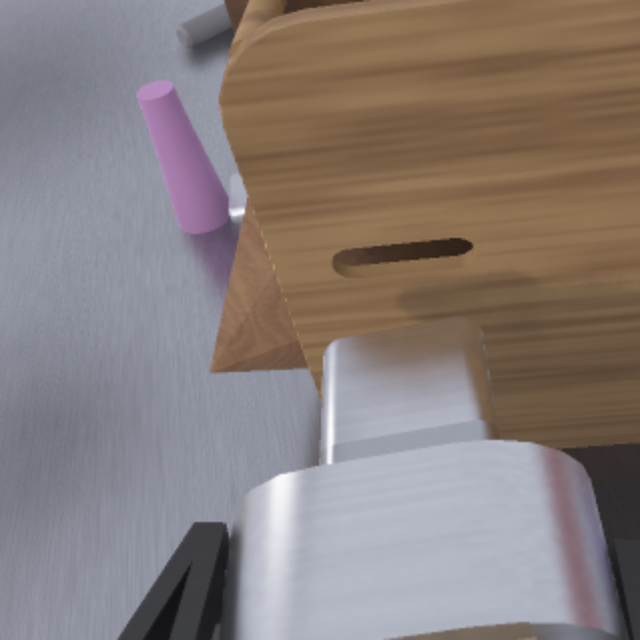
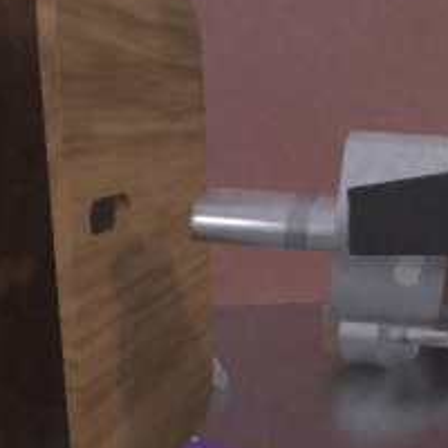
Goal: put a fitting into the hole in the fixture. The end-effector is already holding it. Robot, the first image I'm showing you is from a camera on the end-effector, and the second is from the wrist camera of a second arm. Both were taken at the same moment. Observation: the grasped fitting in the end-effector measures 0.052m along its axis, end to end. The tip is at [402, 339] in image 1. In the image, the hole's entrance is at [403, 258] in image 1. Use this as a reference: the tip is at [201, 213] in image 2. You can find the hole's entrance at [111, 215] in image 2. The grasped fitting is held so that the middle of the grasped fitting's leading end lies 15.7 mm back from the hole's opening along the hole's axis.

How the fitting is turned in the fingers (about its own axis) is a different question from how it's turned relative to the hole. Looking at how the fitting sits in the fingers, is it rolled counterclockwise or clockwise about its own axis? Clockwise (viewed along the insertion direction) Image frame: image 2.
counterclockwise
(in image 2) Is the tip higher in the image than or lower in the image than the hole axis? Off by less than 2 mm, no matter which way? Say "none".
none
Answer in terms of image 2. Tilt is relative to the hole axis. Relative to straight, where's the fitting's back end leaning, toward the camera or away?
It's leaning away from the camera.
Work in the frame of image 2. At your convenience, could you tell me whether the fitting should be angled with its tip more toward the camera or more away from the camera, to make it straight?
Away
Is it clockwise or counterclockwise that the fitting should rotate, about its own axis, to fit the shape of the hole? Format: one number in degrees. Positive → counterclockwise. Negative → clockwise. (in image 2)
-4.7
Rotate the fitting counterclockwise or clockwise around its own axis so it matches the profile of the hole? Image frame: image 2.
clockwise
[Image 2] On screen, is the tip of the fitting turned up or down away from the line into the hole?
up
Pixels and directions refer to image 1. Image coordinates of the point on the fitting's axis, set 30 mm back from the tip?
[416, 577]
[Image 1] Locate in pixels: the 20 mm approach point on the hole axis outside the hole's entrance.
[401, 366]
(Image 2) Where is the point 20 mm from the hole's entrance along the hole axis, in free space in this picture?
[227, 213]
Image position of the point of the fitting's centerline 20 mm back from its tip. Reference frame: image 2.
[322, 222]
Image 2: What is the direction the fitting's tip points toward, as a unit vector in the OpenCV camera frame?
[-0.99, -0.10, 0.13]
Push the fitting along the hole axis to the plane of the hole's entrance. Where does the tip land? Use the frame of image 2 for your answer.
[111, 214]
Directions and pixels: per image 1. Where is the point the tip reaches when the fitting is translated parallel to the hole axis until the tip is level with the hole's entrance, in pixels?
[403, 258]
